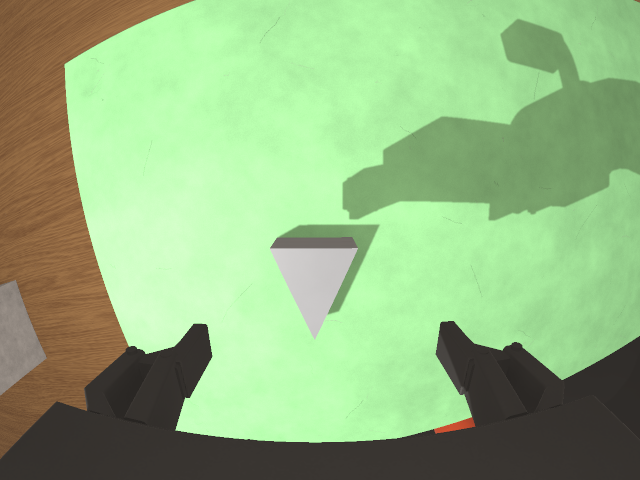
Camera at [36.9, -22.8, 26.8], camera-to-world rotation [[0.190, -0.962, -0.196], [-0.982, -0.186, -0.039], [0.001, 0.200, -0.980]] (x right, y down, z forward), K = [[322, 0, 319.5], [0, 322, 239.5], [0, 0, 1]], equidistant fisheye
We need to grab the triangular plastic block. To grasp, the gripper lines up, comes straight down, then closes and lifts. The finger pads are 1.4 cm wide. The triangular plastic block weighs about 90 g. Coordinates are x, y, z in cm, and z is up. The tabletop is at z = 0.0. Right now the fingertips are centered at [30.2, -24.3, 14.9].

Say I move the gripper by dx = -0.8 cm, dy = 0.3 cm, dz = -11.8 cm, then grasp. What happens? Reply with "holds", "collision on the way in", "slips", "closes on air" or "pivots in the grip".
holds

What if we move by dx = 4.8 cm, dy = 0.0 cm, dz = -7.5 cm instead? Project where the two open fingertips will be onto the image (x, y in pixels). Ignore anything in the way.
[256, 210] and [417, 210]

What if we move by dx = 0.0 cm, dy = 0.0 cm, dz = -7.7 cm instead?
[246, 283] and [398, 282]

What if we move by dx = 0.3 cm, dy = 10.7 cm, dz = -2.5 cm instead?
[65, 267] and [210, 271]

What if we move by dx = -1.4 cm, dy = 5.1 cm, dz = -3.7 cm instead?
[147, 308] and [317, 314]
